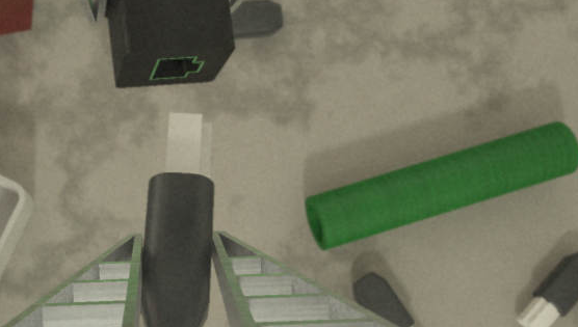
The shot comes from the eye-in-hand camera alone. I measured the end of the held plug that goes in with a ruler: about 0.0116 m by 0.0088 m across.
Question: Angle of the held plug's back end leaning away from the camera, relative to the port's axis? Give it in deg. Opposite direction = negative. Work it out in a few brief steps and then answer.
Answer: If it were straight, the held plug would be seen about 76° from end-on
It's seen about 59° from end-on
Its back end leans 76 - 59 = 17° nearer to the camera, so its tip points further from the camera
Answer: -17

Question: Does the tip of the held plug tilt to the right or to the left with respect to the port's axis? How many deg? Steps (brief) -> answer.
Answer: Tip at (185, 127)
30 mm back along its center line: (177, 259)
If it were straight, that would be at (203, 269)
The difference has a component of 24.2 px to the left
At about 5.01 px/mm, that's 24.2 / 5.01 = 4.8 mm
Its back end leans asin(4.8 / 30) = 9° that way, so its tip points to the right
Answer: right, 9°

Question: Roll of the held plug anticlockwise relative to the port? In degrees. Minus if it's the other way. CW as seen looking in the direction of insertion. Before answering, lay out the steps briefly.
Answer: Across its tip, its midline runs from (164, 126) to (206, 128)
Matched to the port, that would run from (164, 124) to (206, 130)
So it's rolled about 9° anticlockwise
Answer: 9

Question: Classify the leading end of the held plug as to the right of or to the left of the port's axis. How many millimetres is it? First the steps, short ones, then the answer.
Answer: Tip at (185, 127), port at (172, 68)
Gap along the axis ≈ 13.3 mm
Pushed straight in, it lands at (177, 66)
Its miss has a component of 5.5 px to the right
Scale that way ≈ 4.71 px/mm
Offset = 5.5 / 4.71 = 1.2 mm
Answer: right, 1.2 mm

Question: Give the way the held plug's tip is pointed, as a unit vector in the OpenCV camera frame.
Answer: [0.06, -0.91, 0.42]
